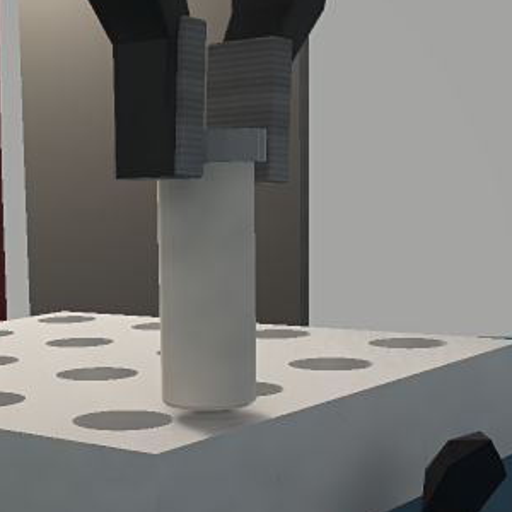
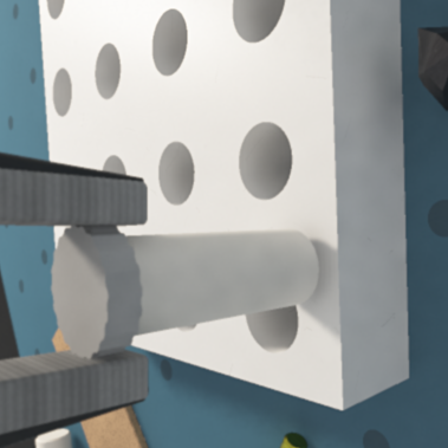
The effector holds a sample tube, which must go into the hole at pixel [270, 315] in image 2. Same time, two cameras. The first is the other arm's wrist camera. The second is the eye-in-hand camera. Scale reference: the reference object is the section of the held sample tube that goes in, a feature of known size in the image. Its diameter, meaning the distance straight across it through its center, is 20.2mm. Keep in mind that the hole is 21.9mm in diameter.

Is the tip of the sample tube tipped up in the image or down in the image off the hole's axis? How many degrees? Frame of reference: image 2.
down, 1 degree
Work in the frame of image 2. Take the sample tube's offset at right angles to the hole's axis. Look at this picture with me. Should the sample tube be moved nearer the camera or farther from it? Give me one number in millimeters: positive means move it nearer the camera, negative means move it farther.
-14.8 mm
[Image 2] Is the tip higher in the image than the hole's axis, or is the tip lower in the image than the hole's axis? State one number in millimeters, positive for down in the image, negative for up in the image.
-11.9
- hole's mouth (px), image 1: (122, 419)
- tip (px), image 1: (208, 403)
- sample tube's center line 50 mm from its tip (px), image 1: (205, 170)
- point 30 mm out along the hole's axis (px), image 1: (119, 281)
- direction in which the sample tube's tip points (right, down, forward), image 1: [0.04, 0.99, 0.13]
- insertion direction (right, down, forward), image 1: [0.05, 0.99, 0.16]
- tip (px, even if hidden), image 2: (292, 266)
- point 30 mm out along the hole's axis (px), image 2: (182, 336)
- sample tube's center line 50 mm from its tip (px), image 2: (116, 287)
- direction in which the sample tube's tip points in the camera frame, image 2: [0.72, -0.05, 0.69]
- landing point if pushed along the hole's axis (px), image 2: (298, 265)
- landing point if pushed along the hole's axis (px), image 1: (208, 414)
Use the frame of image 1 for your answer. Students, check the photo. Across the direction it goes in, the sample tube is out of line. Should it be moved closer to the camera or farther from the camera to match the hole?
Closer
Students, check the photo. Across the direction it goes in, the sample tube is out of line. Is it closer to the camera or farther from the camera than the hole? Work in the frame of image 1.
Farther
